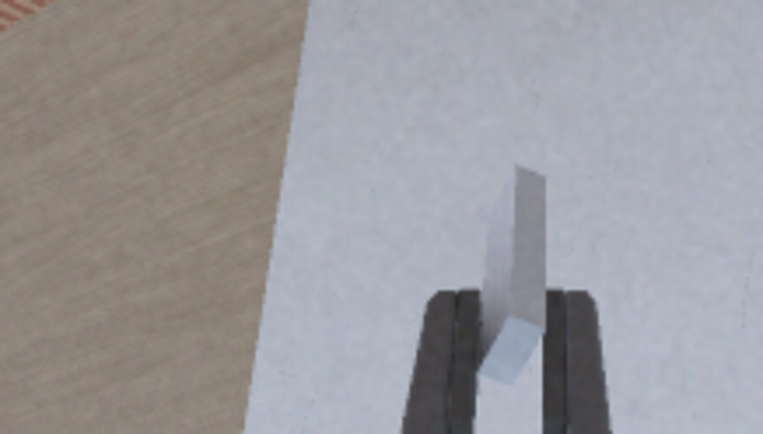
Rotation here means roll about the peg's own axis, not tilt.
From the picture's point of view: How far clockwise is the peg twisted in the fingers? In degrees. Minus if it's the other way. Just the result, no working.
26
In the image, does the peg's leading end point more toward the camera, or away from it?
away
